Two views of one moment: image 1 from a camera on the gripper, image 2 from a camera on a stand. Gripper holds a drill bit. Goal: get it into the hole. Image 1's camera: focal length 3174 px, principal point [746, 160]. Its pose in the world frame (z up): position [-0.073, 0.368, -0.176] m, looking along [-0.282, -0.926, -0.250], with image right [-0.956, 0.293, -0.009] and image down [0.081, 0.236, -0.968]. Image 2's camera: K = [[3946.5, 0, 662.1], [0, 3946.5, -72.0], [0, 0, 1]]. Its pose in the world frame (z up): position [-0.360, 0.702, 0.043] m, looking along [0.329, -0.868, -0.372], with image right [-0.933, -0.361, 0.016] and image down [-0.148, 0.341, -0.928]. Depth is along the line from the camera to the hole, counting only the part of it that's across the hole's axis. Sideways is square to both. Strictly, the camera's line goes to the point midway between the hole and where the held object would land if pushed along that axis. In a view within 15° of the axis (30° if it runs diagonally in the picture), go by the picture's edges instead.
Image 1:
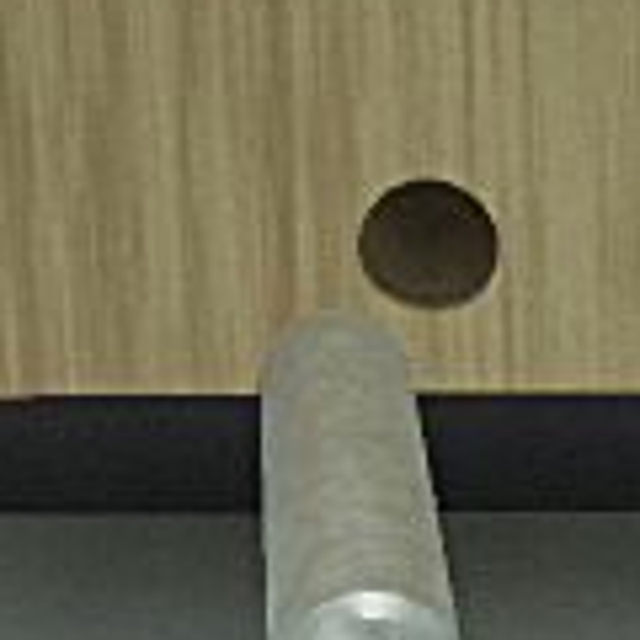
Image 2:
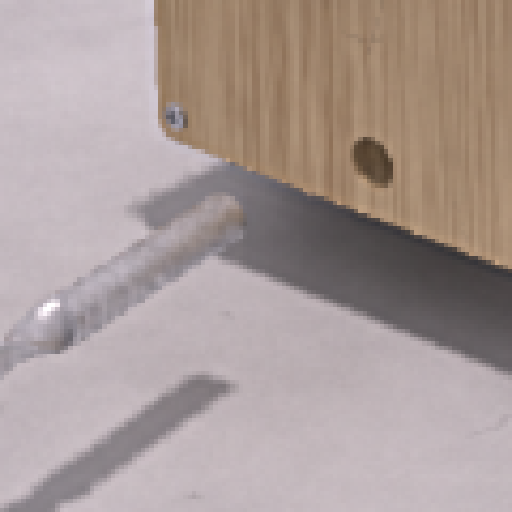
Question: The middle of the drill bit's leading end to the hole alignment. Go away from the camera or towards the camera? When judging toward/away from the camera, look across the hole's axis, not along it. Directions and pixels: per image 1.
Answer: Away
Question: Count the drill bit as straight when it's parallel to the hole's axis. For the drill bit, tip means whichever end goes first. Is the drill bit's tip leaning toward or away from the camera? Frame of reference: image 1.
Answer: It's leaning away from the camera.
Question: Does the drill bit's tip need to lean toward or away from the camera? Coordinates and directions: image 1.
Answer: It needs to lean toward the camera.
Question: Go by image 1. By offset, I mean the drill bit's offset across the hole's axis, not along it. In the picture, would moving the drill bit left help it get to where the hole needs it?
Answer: No
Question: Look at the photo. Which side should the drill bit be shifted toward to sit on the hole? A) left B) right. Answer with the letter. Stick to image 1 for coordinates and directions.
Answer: B
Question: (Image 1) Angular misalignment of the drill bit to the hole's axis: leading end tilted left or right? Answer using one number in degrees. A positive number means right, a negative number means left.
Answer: -8
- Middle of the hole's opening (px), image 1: [428, 247]
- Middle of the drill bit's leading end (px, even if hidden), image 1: [334, 376]
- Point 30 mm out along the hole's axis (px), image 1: [373, 398]
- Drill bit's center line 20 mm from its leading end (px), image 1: [348, 501]
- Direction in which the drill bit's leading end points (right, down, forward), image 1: [-0.16, -0.24, 0.96]
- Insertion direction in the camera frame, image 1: [0.00, -0.25, 0.97]
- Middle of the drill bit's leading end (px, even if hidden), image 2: [228, 215]
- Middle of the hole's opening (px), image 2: [372, 163]
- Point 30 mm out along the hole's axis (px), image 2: [243, 225]
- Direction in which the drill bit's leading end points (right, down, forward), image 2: [0.49, -0.31, 0.82]
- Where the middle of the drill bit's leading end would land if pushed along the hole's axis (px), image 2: [363, 150]
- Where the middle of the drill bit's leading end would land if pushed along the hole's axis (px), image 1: [398, 220]
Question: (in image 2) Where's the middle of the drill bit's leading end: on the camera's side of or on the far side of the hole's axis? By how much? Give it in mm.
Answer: 0.5 mm to the far side
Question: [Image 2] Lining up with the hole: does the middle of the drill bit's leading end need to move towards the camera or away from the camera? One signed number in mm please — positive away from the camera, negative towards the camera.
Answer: -0.5
